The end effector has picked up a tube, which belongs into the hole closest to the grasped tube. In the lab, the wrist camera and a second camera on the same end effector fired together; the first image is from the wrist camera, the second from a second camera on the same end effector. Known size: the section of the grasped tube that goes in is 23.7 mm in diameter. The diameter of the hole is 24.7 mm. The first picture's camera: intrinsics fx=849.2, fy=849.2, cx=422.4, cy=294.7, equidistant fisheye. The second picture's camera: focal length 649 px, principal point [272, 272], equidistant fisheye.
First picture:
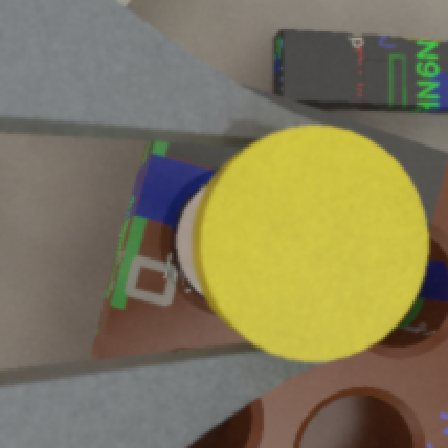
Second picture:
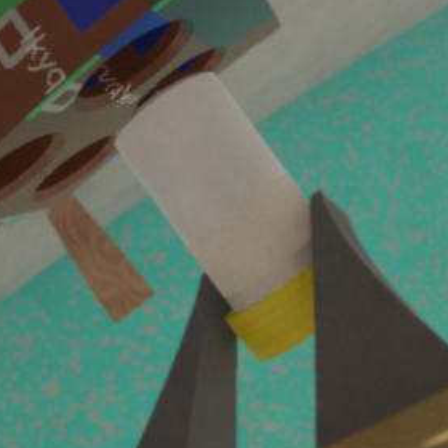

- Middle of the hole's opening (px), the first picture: [235, 241]
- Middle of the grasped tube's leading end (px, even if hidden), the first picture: [242, 241]
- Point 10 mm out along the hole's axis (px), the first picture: [245, 241]
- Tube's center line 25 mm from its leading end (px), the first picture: [273, 242]
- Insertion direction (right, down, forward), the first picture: [-0.39, -0.06, 0.92]
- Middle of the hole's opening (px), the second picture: [134, 66]
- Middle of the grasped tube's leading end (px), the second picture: [162, 106]
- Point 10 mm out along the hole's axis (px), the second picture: [163, 106]
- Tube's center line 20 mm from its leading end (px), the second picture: [222, 188]
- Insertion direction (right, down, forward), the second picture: [-0.59, -0.80, -0.09]
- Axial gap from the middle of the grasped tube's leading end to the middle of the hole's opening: 9.9 mm
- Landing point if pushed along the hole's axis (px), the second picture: [133, 67]
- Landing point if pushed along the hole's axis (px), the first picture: [233, 241]
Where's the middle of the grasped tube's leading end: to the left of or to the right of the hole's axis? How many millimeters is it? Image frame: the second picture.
Left, 0.2 mm
